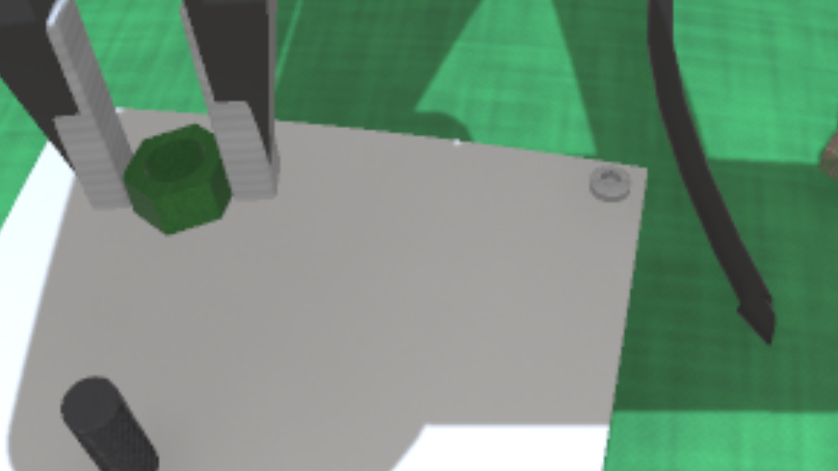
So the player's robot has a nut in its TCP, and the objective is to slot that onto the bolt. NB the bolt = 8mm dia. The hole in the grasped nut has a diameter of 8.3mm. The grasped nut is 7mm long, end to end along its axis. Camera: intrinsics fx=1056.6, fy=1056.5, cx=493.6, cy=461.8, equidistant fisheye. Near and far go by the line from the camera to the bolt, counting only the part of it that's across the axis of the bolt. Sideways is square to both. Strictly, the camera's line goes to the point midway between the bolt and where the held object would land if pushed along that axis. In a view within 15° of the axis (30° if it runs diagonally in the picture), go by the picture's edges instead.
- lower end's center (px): [187, 197]
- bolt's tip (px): [89, 402]
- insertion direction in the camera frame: [0.00, 0.43, 0.90]
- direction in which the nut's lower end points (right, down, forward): [0.04, 0.53, 0.85]
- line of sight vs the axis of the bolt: 36°
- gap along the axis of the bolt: 0.27 cm
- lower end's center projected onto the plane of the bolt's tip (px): [192, 210]
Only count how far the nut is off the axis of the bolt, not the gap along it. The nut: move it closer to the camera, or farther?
Closer
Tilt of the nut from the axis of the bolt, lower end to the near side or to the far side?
near side
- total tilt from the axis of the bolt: 7°
